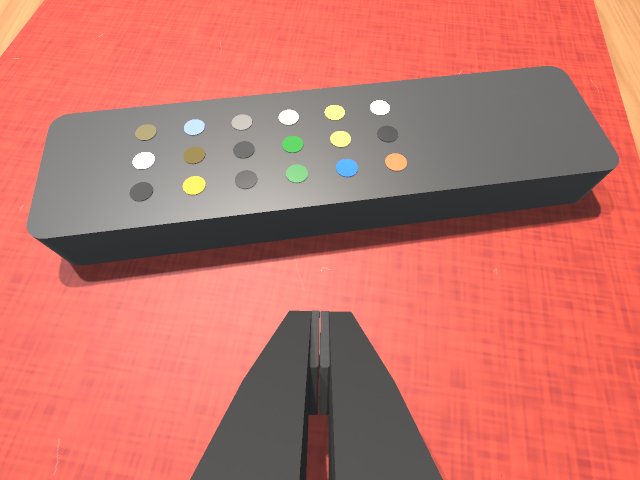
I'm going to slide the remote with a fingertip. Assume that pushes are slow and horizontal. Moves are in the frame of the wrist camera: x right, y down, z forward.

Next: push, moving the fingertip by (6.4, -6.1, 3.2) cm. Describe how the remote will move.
It slides, and turns counterclockwise by about 15° (seen from above).

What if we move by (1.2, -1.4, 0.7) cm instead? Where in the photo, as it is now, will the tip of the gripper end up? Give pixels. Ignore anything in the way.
(359, 280)

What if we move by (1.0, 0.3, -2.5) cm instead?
(366, 375)

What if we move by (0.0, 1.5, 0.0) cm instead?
(319, 386)
